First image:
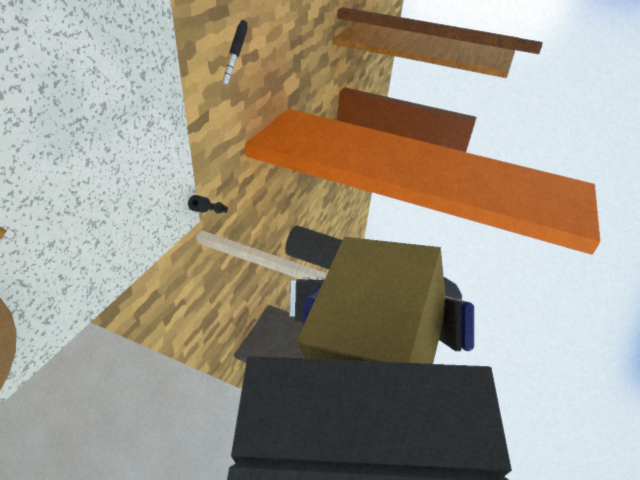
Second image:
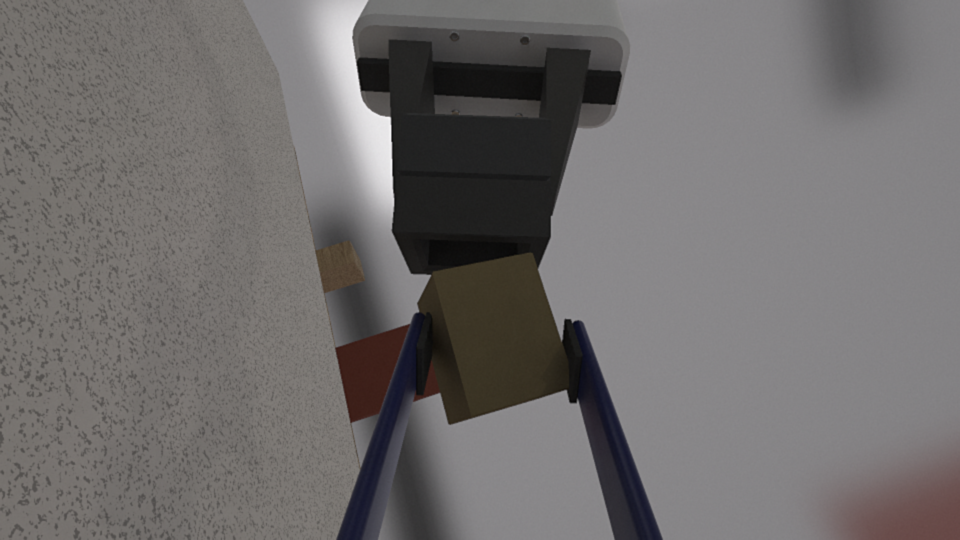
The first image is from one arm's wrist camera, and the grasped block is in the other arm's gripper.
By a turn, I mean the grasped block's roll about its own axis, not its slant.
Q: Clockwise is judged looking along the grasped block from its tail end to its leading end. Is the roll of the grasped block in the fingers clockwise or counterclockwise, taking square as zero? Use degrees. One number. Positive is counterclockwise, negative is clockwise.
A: -15
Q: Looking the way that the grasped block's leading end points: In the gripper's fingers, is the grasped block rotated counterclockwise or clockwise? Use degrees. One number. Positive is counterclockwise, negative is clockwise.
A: -15
